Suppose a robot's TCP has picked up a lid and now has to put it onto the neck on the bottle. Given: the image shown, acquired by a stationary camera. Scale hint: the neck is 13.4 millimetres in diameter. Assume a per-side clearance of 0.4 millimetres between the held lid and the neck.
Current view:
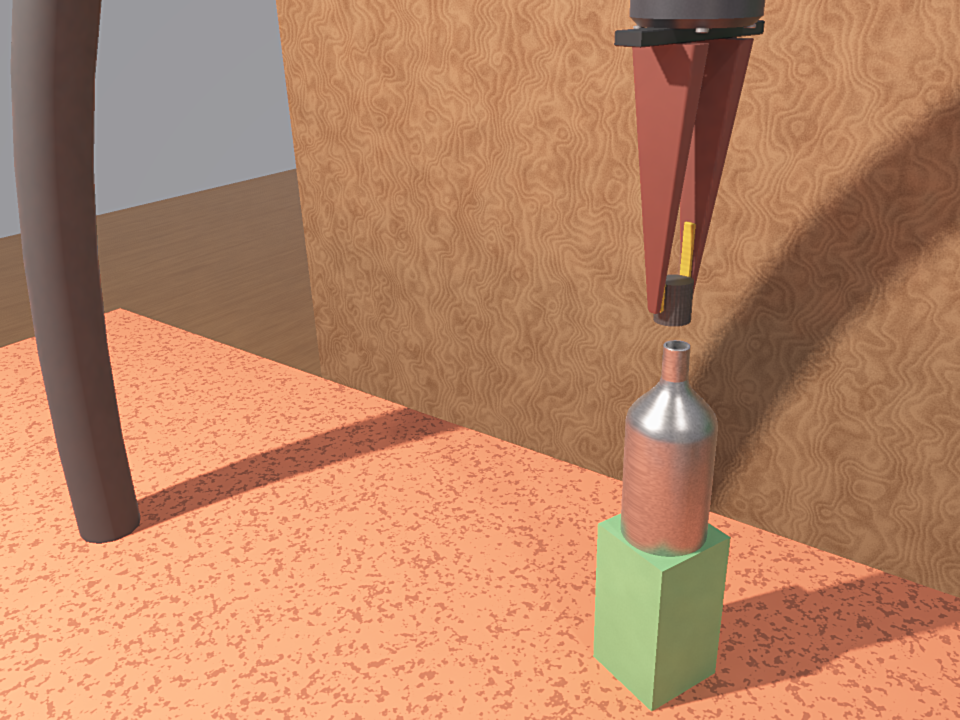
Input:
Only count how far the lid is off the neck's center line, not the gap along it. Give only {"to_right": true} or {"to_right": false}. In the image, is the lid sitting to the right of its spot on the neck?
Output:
{"to_right": false}
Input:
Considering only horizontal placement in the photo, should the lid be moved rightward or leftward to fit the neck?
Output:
It should be moved rightward.
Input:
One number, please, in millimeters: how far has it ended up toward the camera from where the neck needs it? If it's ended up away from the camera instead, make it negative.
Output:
+2.2 mm
